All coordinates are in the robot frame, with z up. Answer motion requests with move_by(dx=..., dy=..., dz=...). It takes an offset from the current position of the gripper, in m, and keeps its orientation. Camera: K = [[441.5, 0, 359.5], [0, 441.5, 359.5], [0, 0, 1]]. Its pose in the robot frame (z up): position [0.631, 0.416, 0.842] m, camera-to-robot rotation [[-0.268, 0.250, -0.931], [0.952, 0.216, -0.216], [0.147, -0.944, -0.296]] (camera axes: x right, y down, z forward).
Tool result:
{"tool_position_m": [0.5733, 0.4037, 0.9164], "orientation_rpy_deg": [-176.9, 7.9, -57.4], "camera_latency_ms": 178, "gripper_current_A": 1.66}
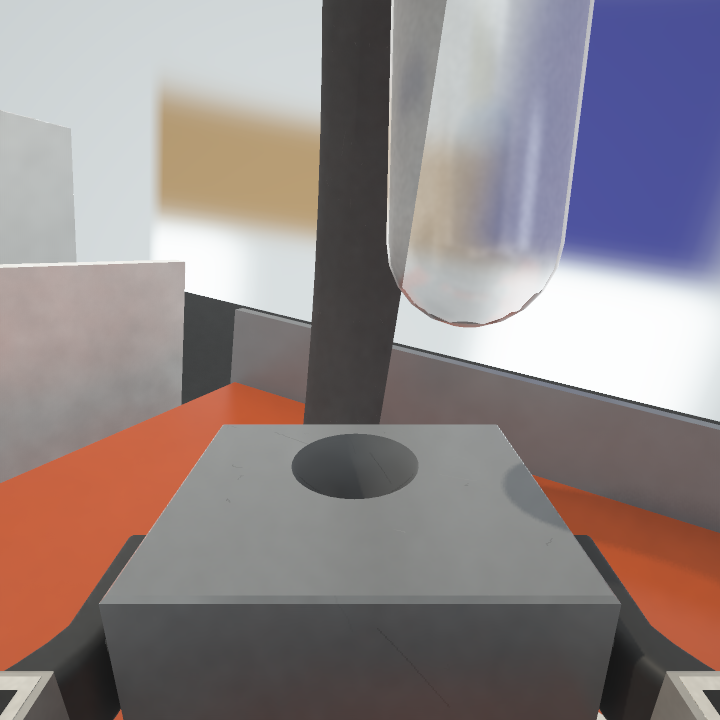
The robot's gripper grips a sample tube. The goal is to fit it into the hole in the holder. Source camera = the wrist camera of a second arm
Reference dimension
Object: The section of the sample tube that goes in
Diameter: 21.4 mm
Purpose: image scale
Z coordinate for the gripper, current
0.9164 m
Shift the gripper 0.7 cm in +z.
move_by(dx=0.0000, dy=0.0000, dz=0.0070)
